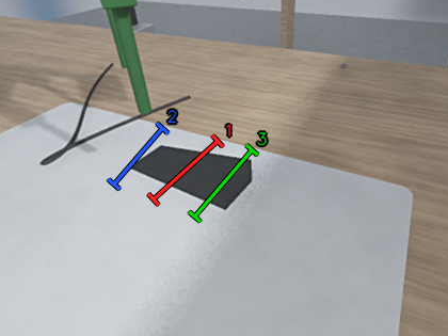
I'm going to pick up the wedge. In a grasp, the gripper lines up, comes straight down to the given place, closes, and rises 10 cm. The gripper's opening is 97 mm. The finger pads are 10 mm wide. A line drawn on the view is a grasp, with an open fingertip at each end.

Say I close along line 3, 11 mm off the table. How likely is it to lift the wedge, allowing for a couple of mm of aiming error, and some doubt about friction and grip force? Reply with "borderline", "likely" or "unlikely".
likely
